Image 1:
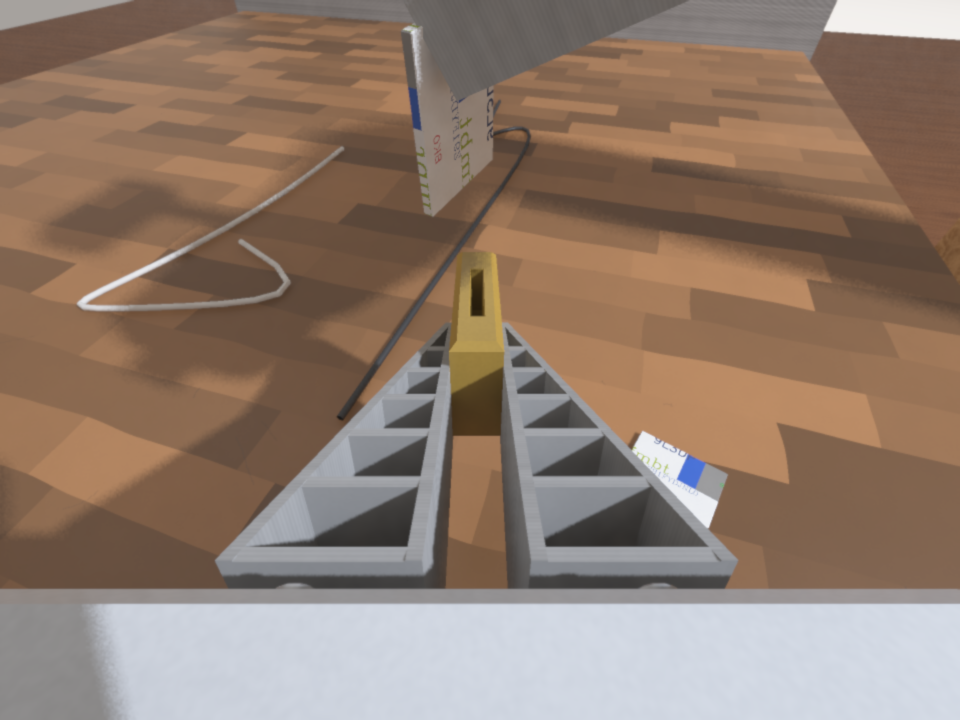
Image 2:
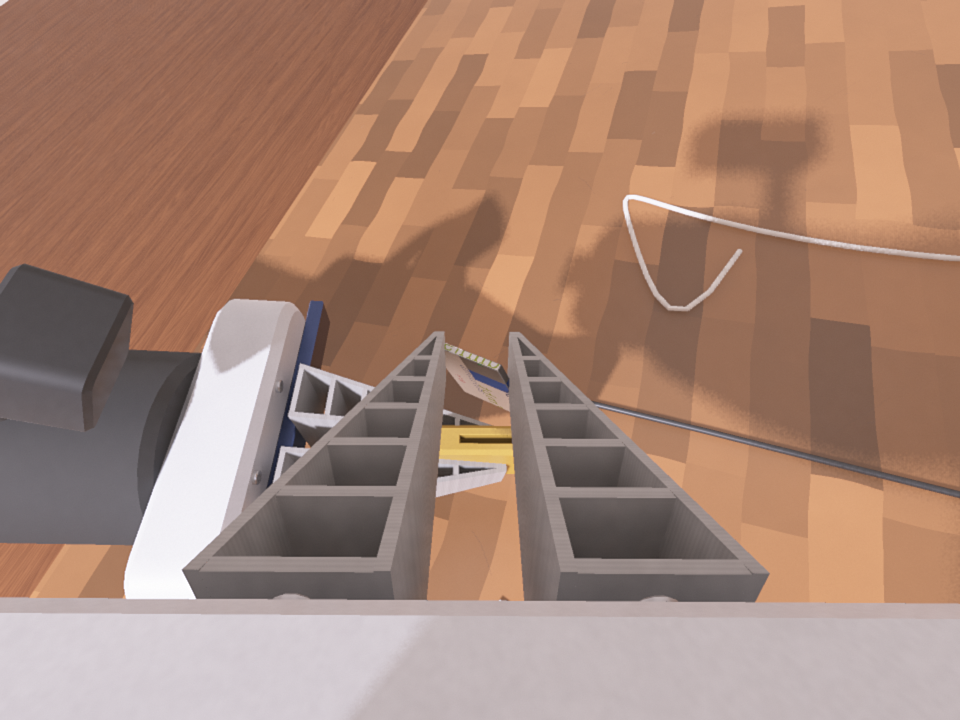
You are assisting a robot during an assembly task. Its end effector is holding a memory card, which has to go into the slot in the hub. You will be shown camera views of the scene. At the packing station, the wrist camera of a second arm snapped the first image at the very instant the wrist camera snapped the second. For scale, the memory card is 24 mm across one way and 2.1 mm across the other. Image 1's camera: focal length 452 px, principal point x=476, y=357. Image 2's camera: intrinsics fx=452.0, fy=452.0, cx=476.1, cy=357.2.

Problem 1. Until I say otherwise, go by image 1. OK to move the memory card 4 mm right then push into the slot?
Not yet. Tilt the memory card's rear end 18 degrees to the far side, pivoting on its leading end. Roll it 31 degrees counterclockwise, as seen from its rear end. Then make that move, and guide it straight in.
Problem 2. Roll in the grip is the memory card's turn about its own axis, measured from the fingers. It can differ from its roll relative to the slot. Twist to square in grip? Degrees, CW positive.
-32°
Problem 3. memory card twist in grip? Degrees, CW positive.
+32°
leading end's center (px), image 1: x=460, y=185
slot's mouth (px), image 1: x=476, y=290
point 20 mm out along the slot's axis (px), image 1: x=477, y=209
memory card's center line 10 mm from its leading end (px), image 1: x=458, y=140
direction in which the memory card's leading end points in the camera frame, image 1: [0.02, 0.59, 0.81]
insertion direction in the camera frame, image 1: [0.00, 0.81, 0.58]
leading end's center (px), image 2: x=495, y=402
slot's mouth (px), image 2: x=493, y=438
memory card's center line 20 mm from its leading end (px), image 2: x=476, y=373
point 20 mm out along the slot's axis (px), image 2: x=495, y=418
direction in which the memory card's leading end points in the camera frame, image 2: [0.31, 0.49, 0.81]
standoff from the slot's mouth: 25 mm
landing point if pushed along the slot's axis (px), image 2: x=493, y=429
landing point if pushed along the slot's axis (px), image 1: x=462, y=290
